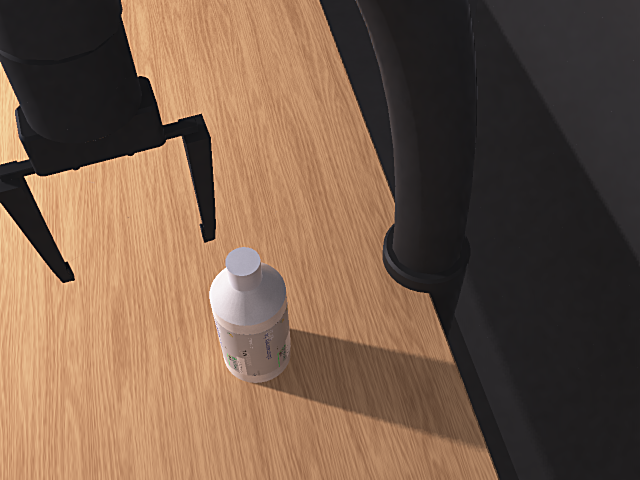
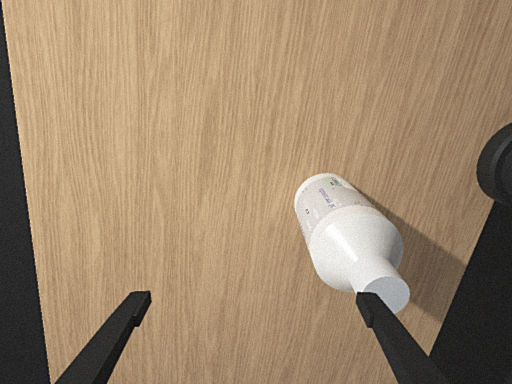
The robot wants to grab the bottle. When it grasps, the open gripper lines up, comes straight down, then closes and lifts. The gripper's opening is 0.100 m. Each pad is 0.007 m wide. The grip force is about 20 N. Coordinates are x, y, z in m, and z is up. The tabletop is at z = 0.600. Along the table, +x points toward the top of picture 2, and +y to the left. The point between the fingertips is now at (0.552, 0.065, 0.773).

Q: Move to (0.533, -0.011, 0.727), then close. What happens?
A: It's held firmly, and lifts cleanly.

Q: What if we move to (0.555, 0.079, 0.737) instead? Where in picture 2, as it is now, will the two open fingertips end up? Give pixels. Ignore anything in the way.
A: (146, 250) and (312, 251)

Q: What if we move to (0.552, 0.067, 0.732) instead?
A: (170, 251) and (329, 252)

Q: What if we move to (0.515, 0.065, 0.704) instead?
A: (188, 275) and (320, 276)

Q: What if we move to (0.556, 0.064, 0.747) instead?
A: (166, 259) and (342, 260)
